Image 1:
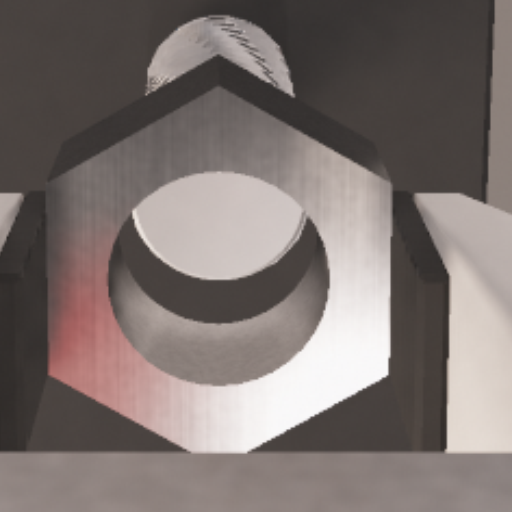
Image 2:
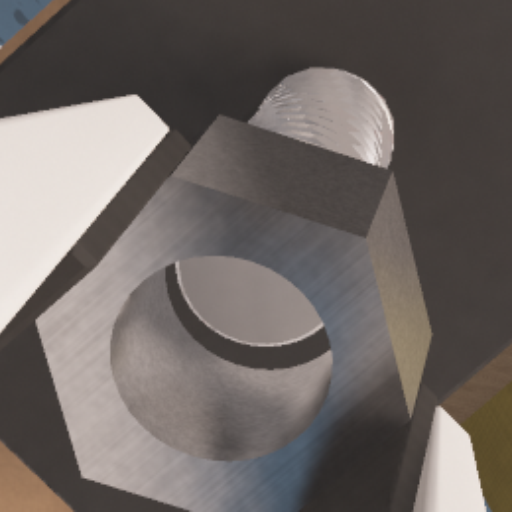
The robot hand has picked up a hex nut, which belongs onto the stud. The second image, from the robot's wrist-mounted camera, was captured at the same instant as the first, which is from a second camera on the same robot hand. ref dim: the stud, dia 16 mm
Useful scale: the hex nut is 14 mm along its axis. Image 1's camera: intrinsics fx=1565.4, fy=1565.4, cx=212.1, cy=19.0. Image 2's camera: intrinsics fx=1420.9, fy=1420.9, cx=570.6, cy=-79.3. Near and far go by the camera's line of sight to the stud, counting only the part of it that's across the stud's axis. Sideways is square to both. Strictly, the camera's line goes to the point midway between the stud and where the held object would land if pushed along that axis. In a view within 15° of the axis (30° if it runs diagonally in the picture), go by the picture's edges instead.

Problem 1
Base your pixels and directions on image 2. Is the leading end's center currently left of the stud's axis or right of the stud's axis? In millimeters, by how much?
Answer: 0.5 mm right
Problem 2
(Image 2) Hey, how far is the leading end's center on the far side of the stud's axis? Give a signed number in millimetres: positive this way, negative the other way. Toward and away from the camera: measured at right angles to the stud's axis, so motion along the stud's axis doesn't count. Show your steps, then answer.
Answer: Image 2: leading end at [264, 278], stud at [263, 265]
Image 1: leading end at [218, 228], stud at [219, 198]
Let g be the gap along the axis, d the offset away from image 2's camera, and s the offset to the right in image 2
s ≈ 0.5 mm
In image 2 it looks 0.9 mm out along the axis: 0.42 g + 0.91 d = 0.9
In image 1 it looks 2.5 mm out along the axis: 0.33 g - 0.87 d + 0.37 s = 2.5
Solving: g = 4.3 mm, d = -1.0 mm
Final answer: -1.0
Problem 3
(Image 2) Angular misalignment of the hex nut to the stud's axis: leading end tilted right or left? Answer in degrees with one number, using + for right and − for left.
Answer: +2
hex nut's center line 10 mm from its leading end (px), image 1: [218, 265]
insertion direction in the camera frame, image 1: [0.00, -0.22, 0.98]
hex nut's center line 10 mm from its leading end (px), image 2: [233, 336]
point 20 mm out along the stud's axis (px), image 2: [213, 374]
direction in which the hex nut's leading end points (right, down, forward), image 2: [0.02, -0.20, 0.98]
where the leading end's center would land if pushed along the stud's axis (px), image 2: [273, 258]
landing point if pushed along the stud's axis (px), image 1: [218, 210]
